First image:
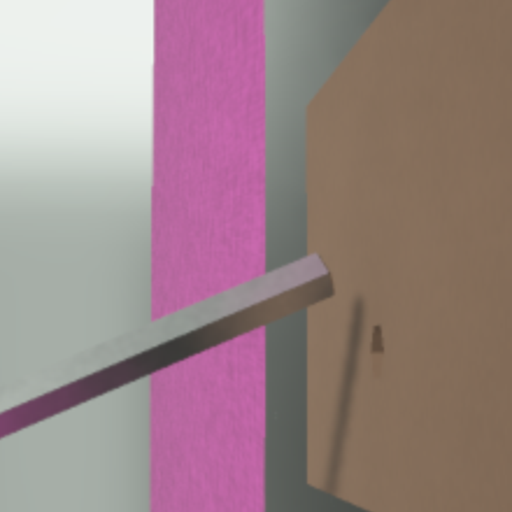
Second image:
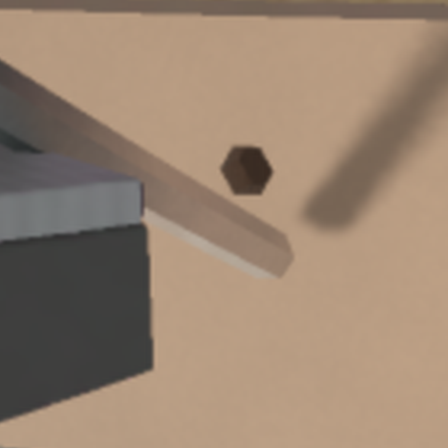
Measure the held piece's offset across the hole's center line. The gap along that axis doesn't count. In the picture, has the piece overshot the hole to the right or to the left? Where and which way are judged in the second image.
It has overshot to the right.

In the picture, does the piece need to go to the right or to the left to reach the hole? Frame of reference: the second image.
It needs to go to the left.

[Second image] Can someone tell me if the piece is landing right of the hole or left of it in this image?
It's landing right of it.

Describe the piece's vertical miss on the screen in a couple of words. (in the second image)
Too far down

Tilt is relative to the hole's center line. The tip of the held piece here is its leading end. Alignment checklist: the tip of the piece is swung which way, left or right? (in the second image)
right

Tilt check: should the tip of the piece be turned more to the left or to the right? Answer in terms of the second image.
left

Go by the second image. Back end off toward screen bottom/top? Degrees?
Toward screen top, 23°
